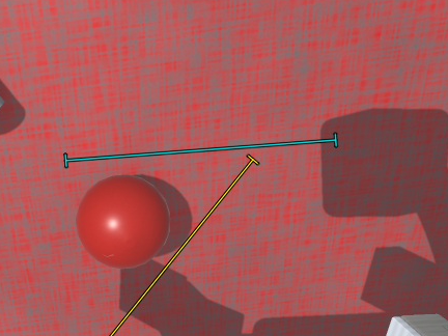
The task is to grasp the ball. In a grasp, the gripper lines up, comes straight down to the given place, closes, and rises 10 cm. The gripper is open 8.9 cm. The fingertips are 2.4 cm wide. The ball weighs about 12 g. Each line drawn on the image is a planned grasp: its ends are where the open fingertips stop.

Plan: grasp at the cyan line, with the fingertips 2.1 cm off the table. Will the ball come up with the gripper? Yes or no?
No
